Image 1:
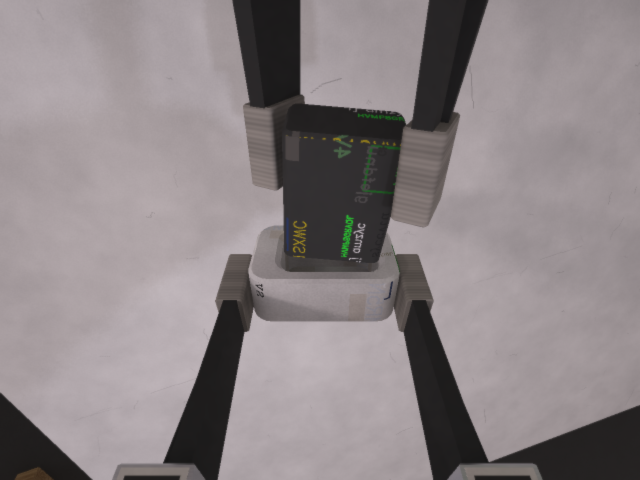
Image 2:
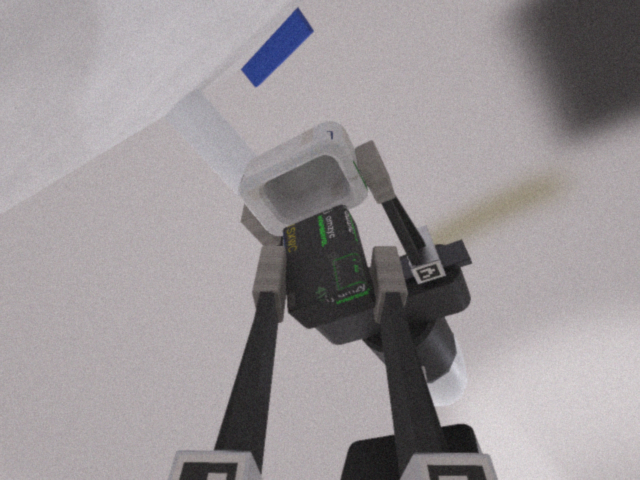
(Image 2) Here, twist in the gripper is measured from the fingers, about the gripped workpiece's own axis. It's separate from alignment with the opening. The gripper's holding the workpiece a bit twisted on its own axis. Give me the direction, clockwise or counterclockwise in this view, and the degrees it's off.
Counterclockwise, 24°
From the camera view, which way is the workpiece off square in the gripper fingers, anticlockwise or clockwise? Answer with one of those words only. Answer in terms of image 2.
anticlockwise
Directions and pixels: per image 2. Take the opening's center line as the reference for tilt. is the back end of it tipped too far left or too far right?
right
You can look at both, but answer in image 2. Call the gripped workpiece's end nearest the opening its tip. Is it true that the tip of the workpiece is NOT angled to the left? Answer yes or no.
no
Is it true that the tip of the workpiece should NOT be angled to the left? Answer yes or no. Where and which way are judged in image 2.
yes
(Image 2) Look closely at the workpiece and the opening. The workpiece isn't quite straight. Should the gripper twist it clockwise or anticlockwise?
anticlockwise
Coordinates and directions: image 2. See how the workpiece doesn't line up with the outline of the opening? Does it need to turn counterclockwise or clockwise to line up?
counterclockwise
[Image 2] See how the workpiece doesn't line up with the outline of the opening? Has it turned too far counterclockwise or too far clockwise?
clockwise
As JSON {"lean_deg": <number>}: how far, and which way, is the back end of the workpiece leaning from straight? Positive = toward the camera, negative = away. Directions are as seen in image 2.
{"lean_deg": -6}
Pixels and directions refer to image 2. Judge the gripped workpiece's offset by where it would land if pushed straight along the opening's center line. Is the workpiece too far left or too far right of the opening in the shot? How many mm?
Right, 7.0 mm
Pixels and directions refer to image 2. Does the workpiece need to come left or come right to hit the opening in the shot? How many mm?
Left, 7.0 mm
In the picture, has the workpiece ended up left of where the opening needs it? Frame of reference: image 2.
No
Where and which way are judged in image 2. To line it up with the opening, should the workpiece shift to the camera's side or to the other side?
the camera's side
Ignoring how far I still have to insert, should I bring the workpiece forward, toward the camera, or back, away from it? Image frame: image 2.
I should bring it forward.
